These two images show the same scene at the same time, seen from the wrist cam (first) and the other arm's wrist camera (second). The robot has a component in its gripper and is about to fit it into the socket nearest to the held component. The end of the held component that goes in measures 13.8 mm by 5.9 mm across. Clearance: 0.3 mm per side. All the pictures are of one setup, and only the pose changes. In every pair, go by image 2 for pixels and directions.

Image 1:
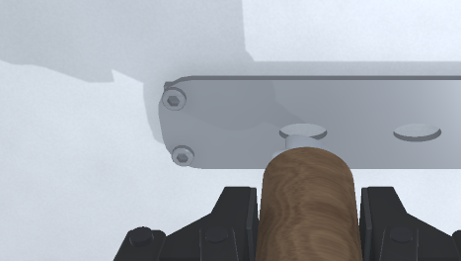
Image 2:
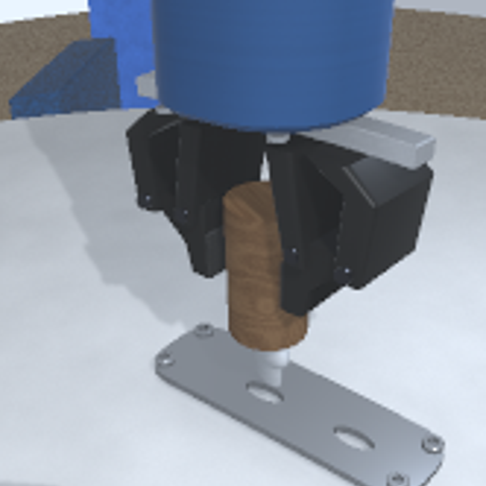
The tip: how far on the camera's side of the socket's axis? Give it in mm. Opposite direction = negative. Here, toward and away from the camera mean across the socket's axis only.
+0.6

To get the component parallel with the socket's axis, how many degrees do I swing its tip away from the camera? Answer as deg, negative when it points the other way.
0.0

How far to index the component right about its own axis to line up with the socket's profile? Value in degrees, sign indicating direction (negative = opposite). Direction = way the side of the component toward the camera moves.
+23.5

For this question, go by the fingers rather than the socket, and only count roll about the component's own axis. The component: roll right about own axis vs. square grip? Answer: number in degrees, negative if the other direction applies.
-23.5
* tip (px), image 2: (268, 374)
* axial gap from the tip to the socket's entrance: 7.5 mm

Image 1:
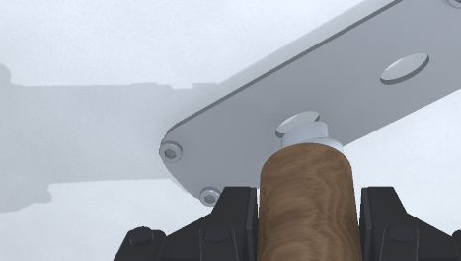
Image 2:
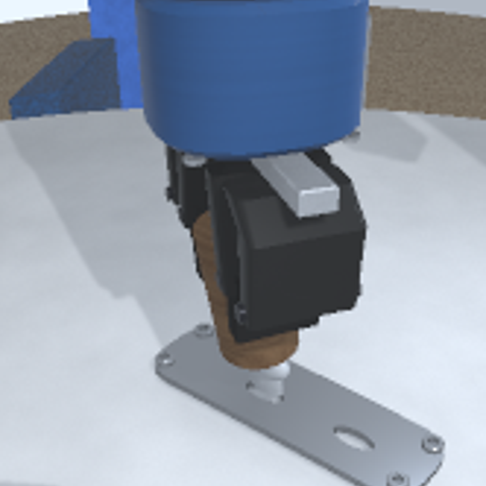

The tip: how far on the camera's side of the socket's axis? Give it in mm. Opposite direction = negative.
+1.9

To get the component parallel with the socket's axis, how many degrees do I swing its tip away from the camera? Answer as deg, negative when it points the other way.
-4.2

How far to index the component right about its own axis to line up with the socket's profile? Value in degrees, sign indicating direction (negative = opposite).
+6.9

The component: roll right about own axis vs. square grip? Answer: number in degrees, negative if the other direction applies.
+24.0
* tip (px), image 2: (267, 385)
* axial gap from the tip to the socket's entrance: 4.0 mm

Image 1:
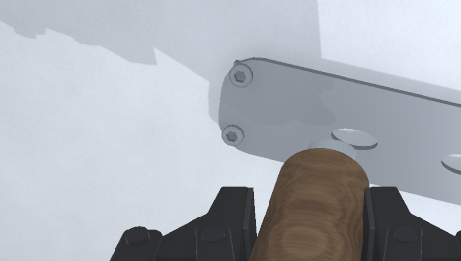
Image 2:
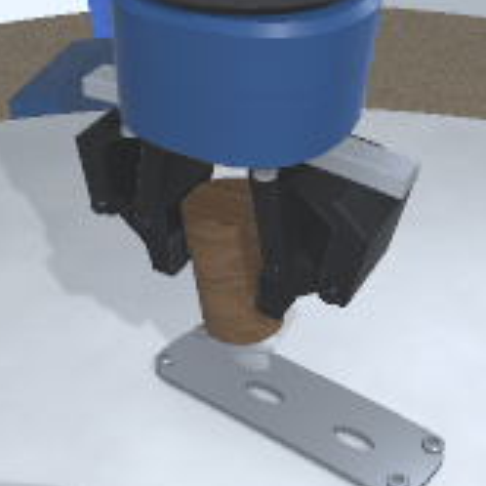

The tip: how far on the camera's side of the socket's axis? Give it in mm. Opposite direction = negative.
-3.6

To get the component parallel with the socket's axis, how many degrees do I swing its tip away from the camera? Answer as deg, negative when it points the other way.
-6.4

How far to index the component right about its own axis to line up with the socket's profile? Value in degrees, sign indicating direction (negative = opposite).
-5.8

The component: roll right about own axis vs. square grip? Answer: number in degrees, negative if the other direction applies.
-3.7
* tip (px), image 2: (250, 361)
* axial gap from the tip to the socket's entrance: 9.6 mm

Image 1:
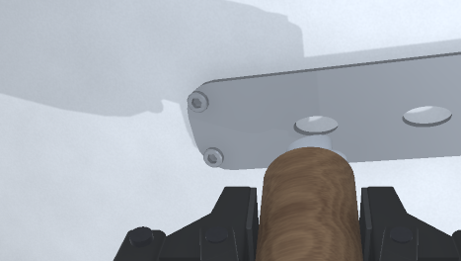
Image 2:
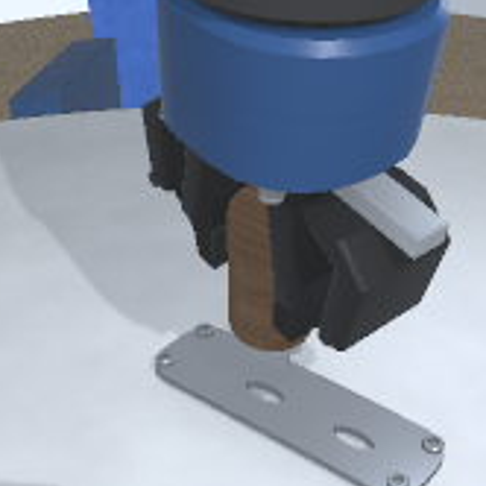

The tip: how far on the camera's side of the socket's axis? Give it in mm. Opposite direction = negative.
+0.9

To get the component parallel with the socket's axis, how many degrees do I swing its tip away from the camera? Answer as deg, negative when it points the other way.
-16.0

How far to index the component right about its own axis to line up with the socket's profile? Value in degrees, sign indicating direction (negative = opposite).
-6.8

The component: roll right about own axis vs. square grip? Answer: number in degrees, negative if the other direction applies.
+18.7
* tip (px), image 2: (268, 356)
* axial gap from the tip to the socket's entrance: 15.0 mm

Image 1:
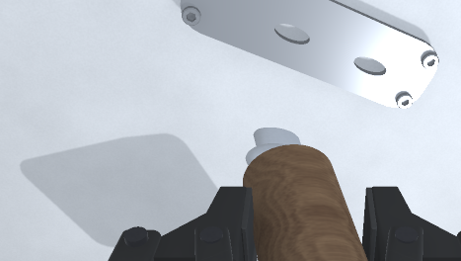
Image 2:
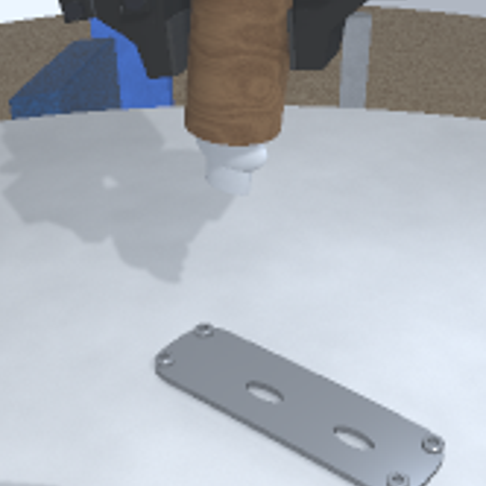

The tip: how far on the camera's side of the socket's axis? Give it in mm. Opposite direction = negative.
-4.6

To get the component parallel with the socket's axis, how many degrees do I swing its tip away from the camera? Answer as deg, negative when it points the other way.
-5.4

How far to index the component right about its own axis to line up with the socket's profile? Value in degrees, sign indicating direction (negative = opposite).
-5.5

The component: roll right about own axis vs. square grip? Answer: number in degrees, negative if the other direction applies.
-20.9
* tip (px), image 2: (227, 186)
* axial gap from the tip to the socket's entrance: 70.0 mm

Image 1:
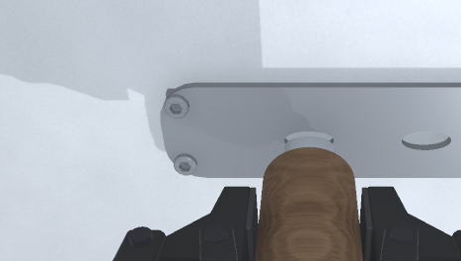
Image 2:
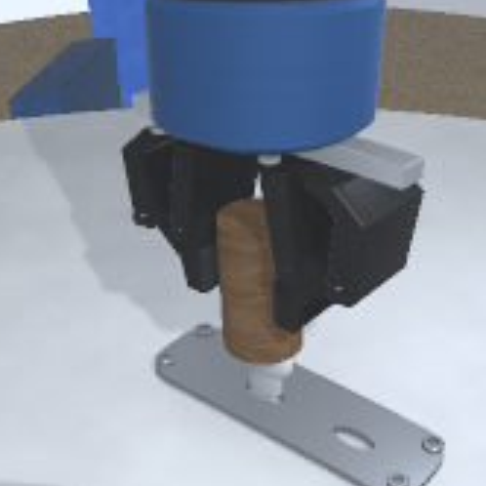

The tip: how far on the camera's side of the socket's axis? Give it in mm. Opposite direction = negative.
0.0

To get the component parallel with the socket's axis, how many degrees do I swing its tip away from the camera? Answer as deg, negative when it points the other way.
0.0

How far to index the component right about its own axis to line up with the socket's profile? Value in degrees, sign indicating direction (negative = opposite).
0.0

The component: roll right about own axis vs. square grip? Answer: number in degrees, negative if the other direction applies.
0.0
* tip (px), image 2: (264, 386)
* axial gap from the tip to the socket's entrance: 2.0 mm
